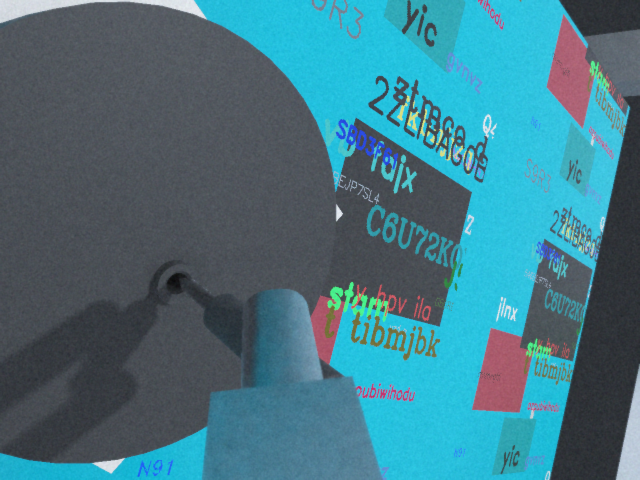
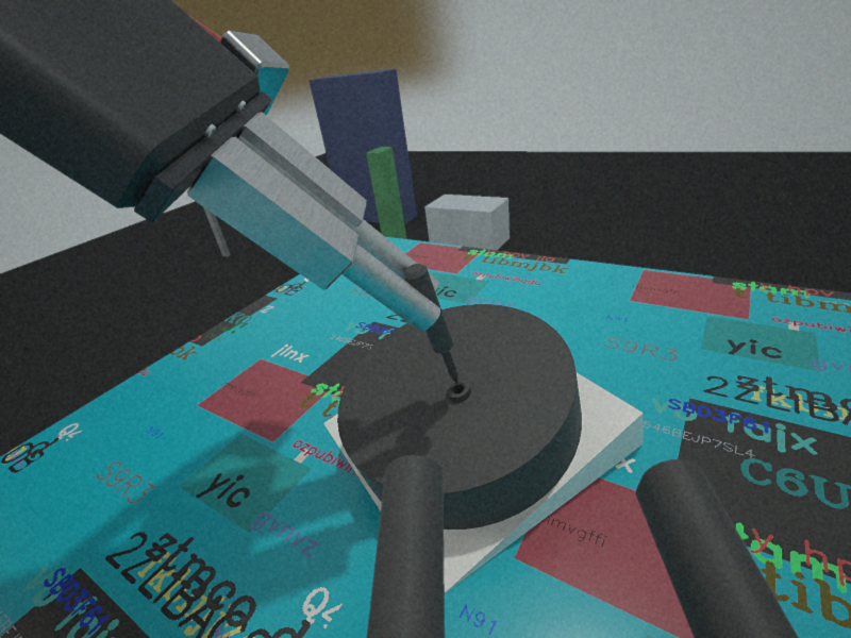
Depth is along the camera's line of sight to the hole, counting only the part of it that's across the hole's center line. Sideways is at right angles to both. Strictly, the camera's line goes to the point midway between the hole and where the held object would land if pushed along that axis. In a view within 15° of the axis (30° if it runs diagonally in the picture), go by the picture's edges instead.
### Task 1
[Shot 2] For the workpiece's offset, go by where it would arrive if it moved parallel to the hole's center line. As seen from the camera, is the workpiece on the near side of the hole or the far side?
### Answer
far

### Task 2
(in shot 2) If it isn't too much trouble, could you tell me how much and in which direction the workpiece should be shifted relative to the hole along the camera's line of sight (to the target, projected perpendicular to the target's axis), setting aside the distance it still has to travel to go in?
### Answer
2.4 mm toward the camera

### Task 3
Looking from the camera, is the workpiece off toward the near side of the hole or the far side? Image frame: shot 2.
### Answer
Far side
